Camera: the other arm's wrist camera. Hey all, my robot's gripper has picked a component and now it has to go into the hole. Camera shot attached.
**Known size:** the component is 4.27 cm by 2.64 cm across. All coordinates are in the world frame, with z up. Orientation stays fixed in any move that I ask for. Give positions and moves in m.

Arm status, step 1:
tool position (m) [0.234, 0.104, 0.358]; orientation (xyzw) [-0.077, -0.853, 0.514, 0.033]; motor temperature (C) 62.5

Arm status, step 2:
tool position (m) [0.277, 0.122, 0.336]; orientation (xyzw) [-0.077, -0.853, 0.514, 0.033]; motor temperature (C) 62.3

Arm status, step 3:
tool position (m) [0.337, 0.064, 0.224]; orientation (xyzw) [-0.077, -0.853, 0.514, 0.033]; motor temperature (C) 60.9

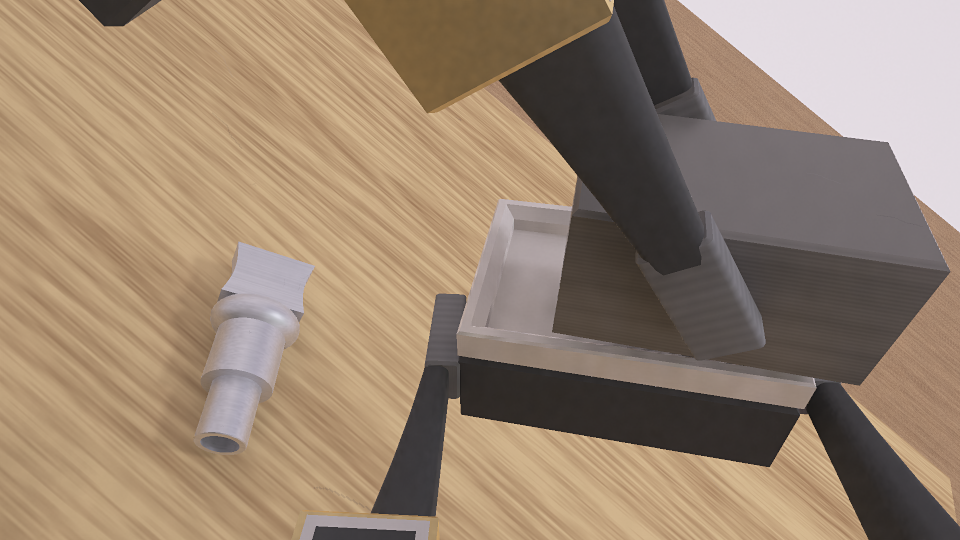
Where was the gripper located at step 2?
[0.277, 0.122, 0.336]
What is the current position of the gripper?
[0.337, 0.064, 0.224]
